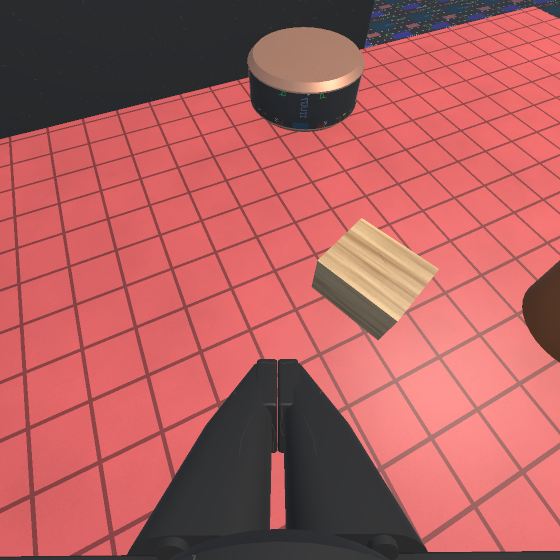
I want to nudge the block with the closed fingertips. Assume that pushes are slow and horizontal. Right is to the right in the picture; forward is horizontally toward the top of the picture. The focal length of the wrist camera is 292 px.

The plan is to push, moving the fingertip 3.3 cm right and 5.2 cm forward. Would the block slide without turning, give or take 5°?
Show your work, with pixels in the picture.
The push goes from [277, 380] to [345, 269].
In the picture, it goes mostly up.
The center of mass is at [369, 278]. Projected to the push's height, it's at [372, 274].
The push's line passes left of the center of mass.
Pushing up, left of the center of mass, turns it clockwise.
Answer: No.
